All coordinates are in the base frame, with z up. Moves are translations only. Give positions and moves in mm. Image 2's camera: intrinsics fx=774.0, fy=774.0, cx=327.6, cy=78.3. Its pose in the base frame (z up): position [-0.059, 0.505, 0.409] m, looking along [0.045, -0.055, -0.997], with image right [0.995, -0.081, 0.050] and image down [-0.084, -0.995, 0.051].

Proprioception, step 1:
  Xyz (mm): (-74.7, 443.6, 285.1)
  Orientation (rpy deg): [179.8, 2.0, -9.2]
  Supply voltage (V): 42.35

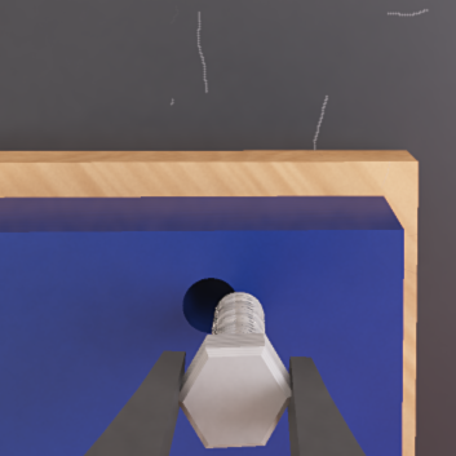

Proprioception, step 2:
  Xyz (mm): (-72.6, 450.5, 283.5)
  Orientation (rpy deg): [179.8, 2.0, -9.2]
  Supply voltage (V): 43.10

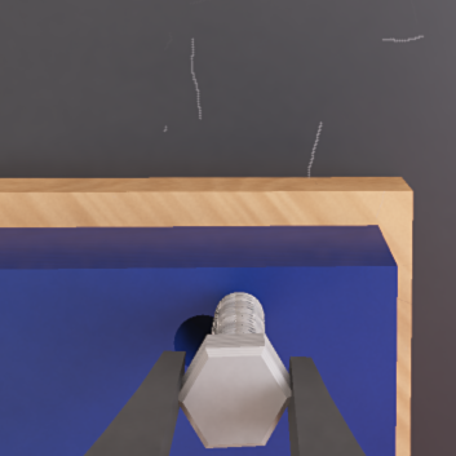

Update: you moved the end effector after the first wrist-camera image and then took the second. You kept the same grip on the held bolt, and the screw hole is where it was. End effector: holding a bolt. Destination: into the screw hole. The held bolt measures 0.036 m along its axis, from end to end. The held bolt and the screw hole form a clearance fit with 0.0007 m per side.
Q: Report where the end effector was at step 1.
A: (-74.7, 443.6, 285.1)
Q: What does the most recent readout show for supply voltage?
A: 43.10 V
